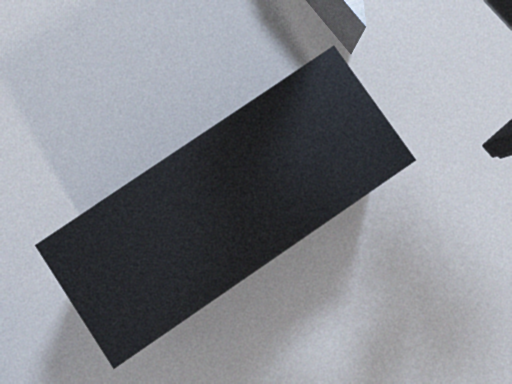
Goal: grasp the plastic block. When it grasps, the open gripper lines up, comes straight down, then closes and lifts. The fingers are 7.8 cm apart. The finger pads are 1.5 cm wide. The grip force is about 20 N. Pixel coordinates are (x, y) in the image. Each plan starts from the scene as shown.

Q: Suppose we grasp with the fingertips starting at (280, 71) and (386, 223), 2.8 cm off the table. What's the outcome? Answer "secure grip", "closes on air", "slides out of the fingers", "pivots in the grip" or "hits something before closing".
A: secure grip

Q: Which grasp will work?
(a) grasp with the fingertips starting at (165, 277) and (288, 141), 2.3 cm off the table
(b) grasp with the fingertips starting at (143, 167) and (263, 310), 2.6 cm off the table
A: (b)

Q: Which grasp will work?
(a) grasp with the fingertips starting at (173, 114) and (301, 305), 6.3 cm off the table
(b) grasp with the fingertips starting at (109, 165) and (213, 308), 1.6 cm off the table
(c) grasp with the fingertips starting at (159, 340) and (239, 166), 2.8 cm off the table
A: (b)

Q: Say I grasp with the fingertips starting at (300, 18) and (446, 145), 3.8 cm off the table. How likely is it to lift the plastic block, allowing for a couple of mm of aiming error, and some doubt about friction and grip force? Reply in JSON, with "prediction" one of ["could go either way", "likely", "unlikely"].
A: {"prediction": "unlikely"}
